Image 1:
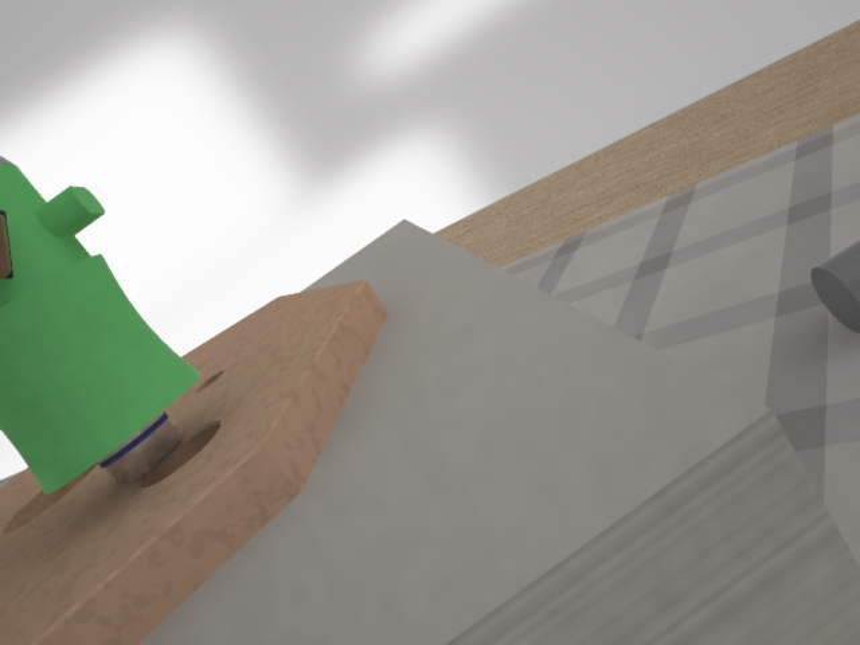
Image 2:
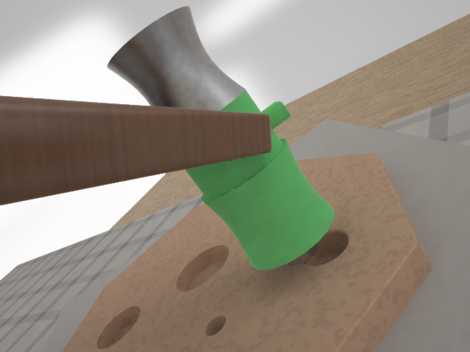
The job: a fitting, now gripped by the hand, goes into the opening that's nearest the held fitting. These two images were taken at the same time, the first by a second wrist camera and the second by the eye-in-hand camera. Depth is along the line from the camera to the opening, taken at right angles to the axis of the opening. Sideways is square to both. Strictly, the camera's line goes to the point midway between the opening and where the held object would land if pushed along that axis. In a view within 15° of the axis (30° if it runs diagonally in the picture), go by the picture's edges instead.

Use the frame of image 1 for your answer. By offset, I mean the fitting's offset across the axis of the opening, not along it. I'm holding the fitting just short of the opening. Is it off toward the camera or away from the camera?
It's off away from the camera.
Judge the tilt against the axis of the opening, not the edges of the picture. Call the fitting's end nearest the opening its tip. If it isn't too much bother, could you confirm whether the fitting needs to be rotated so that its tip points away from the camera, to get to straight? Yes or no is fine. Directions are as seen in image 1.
Yes
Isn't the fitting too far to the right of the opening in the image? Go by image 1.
No
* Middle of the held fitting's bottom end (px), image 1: x=153, y=461
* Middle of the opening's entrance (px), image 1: x=181, y=452
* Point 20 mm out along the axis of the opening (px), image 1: x=73, y=329
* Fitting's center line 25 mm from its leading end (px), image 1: x=21, y=310
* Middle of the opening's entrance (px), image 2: x=324, y=247
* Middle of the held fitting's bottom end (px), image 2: x=302, y=251
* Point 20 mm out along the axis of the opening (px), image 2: x=280, y=179
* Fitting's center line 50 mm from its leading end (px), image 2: x=176, y=76
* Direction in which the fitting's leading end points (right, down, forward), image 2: [0.58, 0.79, 0.20]
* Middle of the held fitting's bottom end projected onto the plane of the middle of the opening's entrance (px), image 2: x=303, y=253
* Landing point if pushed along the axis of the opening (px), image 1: x=155, y=464
